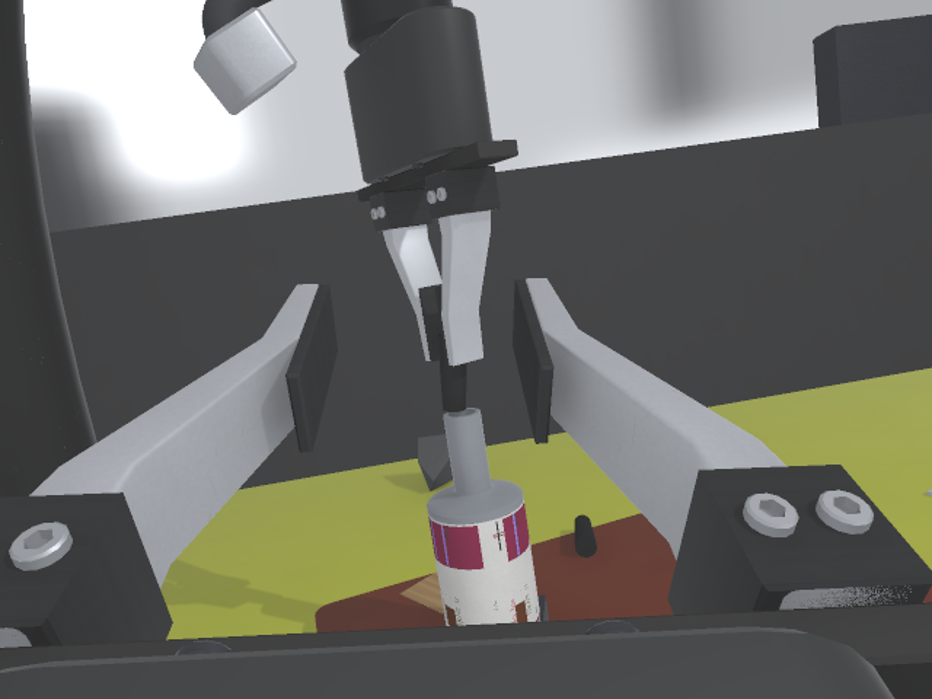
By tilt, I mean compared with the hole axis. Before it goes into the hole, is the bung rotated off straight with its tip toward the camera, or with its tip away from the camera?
It's rotated with its tip away from the camera.
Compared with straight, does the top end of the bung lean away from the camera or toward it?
toward
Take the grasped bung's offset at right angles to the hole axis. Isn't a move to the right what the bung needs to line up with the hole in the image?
Yes
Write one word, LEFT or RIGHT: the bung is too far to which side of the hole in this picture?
LEFT
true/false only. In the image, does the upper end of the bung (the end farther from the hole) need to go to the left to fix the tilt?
true
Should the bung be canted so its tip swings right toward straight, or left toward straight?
Right
